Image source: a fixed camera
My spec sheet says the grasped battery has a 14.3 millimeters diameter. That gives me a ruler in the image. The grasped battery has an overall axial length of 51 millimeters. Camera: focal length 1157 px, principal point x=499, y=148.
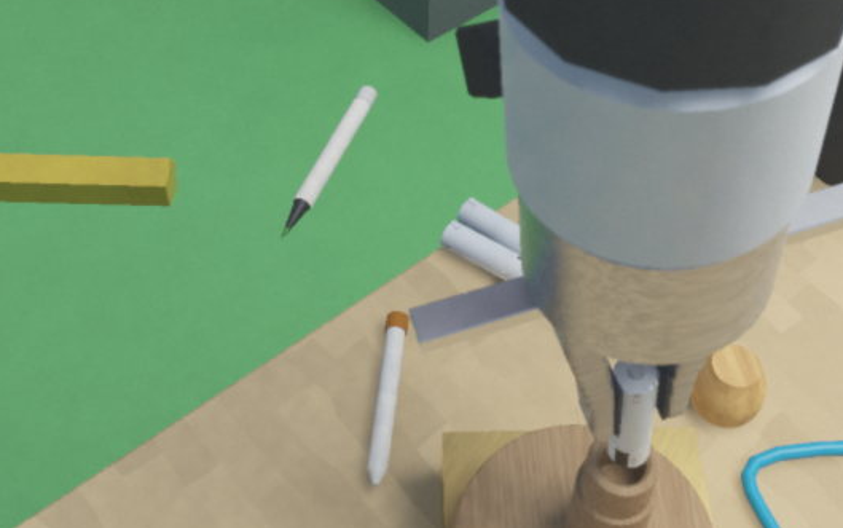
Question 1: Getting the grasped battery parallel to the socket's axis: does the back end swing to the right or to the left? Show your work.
Lower end at x=628, y=448
50 mm back along its center line: x=636, y=373
If it were straight, that would be at x=651, y=369
The difference has a component of 13.8 px to the left
At about 3.27 px/mm, that's 13.8 / 3.27 = 4.2 mm
Its back end leans asin(4.2 / 50) = 5° that way, so its lower end points to the right
Answer: right

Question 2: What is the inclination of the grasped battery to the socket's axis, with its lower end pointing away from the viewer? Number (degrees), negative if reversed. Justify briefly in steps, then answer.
Lower end at x=628, y=448
50 mm back along its center line: x=636, y=373
If it were straight, that would be at x=651, y=369
The difference has a component of 7.9 px toward the viewer
At about 2.7 px/mm, that's 7.9 / 2.7 = 2.9 mm
Its back end leans asin(2.9 / 50) = 3° that way, so its lower end points away from the viewer
Answer: 3
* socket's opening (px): x=623, y=461
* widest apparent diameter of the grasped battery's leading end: 42 px
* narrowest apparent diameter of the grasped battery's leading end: 38 px
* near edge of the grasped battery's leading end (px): x=623, y=467
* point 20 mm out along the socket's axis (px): x=631, y=432
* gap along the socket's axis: 9.4 mm
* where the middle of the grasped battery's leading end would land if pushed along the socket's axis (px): x=624, y=461
